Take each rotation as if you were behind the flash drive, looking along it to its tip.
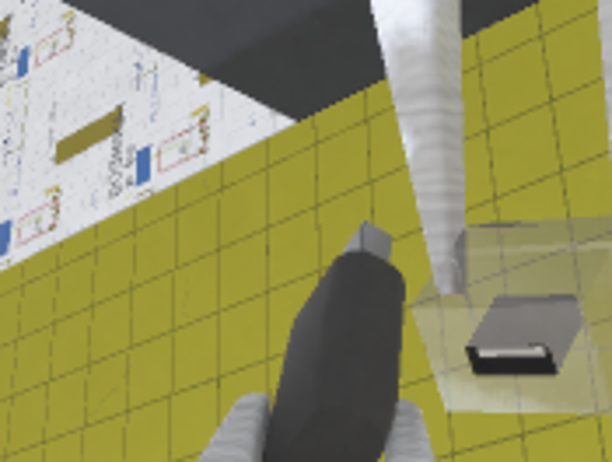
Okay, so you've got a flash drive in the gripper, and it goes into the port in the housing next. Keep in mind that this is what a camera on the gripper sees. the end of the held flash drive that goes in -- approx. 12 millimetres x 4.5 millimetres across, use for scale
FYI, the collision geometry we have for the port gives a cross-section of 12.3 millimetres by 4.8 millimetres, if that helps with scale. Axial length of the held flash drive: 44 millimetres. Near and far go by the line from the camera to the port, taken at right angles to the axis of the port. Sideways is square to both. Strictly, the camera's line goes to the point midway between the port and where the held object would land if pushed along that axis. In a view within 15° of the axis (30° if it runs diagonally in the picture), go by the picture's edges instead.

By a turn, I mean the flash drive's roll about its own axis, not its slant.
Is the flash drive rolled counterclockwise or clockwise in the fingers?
Clockwise
